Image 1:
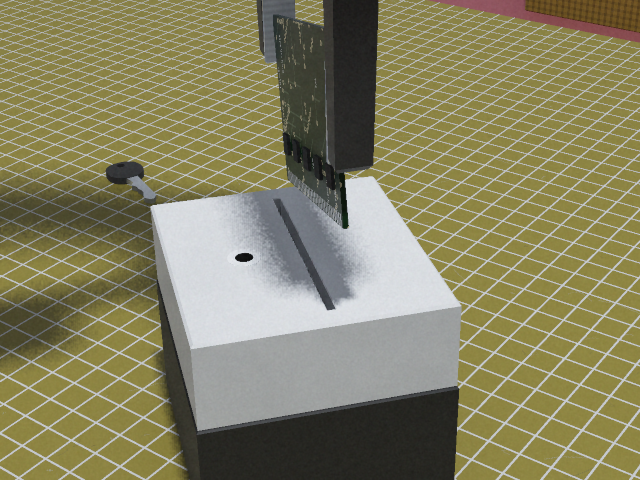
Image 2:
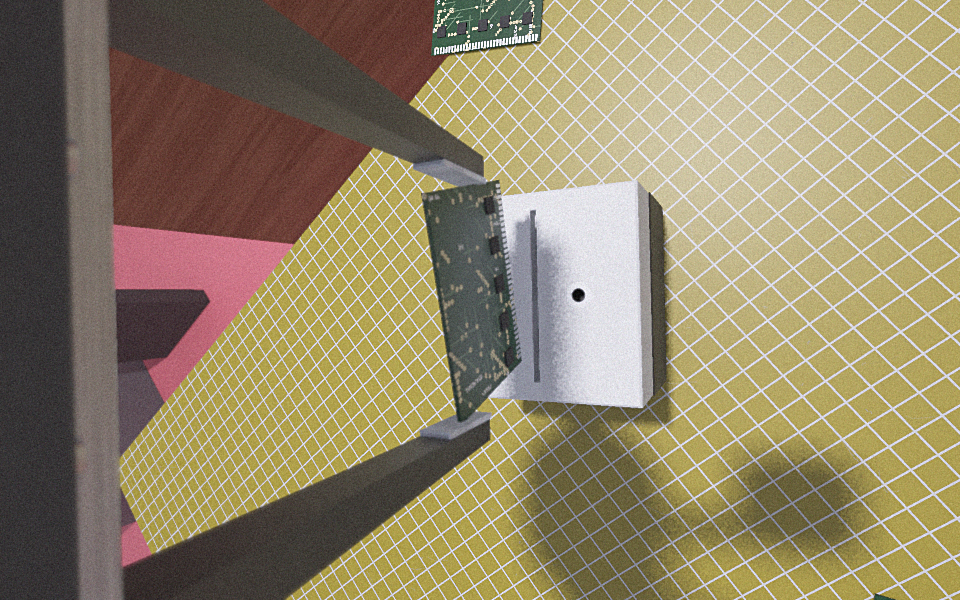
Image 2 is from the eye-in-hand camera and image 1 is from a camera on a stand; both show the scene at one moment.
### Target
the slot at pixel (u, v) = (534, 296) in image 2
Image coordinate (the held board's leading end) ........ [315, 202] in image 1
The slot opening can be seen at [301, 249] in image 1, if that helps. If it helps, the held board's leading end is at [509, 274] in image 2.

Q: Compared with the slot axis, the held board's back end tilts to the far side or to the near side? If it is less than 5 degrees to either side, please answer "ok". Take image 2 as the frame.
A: ok

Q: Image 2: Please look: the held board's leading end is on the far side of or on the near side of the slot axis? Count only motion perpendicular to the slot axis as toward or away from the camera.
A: Far side

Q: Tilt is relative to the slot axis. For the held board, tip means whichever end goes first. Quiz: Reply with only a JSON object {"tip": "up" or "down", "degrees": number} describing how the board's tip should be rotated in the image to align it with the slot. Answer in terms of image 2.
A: {"tip": "down", "degrees": 14.7}

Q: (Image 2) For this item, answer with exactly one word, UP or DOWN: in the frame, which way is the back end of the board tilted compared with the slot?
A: DOWN

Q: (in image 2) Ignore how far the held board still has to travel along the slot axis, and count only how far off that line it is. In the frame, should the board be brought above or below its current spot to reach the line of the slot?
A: Below

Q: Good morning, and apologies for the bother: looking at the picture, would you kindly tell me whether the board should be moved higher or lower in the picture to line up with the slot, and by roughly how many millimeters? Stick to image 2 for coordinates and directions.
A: Lower, by 8.5 mm

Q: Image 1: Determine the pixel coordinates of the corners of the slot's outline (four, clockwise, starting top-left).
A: [273, 199], [280, 198], [335, 307], [326, 309]

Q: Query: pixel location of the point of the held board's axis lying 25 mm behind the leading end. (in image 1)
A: [308, 119]

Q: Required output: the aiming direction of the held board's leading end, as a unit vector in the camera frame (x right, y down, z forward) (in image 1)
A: [0.08, 0.96, 0.26]

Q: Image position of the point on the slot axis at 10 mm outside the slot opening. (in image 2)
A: [526, 296]

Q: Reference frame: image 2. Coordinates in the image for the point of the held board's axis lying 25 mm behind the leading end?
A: [482, 290]

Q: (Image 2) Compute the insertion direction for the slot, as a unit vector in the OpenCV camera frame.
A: [0.44, -0.01, 0.90]

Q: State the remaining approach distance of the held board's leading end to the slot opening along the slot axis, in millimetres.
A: 20.8 mm

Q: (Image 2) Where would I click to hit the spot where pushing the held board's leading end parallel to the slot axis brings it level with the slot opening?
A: [528, 275]

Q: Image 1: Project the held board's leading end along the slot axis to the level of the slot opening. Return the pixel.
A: [316, 261]

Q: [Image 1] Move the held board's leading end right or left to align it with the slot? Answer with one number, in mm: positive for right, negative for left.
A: -4.5

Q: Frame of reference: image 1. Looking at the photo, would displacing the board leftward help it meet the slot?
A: Yes
